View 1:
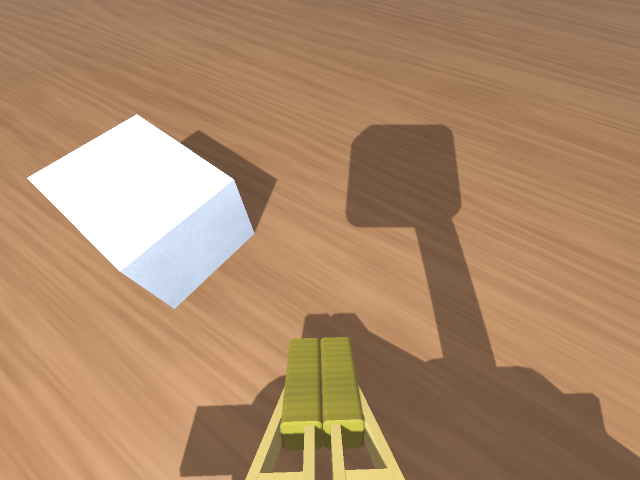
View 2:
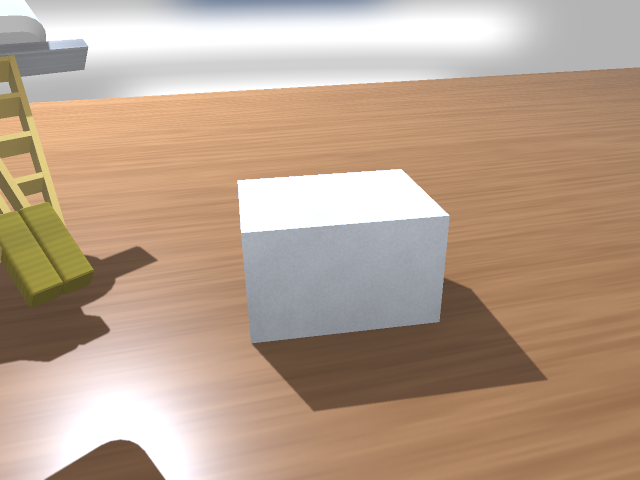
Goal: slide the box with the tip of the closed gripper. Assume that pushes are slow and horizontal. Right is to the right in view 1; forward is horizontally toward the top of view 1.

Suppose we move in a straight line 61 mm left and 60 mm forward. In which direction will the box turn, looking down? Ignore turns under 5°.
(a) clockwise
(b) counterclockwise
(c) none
b

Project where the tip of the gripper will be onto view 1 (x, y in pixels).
(188, 211)

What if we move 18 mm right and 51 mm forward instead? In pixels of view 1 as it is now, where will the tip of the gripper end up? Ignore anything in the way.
(361, 228)

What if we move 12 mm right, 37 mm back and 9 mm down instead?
(359, 477)

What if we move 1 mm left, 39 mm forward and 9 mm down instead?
(318, 260)

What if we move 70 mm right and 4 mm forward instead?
(513, 335)
